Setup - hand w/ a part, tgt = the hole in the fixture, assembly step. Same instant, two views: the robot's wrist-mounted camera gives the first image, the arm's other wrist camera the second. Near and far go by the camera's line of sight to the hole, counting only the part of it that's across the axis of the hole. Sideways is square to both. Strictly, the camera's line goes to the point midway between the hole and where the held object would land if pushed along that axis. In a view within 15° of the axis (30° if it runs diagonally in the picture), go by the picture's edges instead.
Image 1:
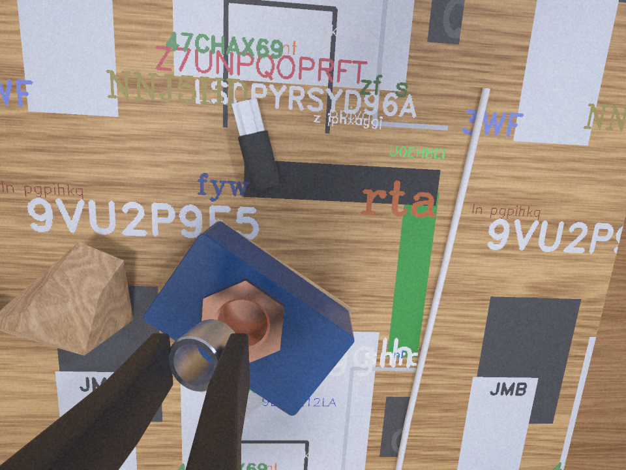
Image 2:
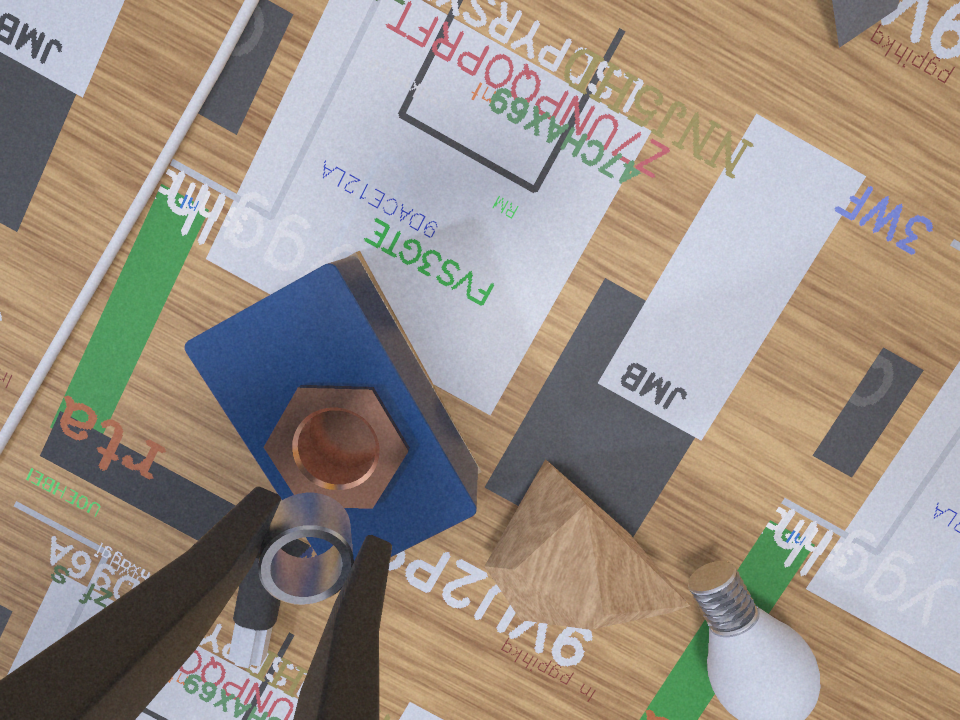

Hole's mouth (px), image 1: [242, 324]
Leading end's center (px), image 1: [215, 345]
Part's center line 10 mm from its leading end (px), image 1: [201, 358]
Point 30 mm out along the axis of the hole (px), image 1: [228, 356]
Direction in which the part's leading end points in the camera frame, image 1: [0.26, -0.21, 0.94]
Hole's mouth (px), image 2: [335, 449]
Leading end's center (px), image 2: [307, 530]
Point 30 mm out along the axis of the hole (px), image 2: [308, 491]
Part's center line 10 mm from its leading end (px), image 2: [307, 554]
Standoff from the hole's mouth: 34.5 mm
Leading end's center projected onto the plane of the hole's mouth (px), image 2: [338, 475]
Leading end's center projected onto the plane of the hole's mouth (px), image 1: [232, 310]
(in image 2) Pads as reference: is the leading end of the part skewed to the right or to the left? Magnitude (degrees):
15° left
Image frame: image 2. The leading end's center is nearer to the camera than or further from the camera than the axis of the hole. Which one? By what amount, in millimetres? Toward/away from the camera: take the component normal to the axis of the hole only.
6.5 mm further
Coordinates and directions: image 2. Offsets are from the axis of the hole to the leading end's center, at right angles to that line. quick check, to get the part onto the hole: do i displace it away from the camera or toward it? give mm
toward the camera, 6.5 mm
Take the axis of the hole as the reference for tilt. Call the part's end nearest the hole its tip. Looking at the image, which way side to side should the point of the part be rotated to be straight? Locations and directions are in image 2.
Right
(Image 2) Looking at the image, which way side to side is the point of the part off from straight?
Left
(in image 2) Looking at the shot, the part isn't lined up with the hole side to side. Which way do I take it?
Left
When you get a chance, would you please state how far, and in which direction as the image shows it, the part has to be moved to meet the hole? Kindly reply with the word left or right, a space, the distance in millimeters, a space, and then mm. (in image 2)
left 4.6 mm
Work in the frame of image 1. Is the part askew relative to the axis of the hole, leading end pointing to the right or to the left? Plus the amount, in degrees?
13° right
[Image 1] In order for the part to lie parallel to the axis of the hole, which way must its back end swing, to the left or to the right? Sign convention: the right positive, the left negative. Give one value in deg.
13
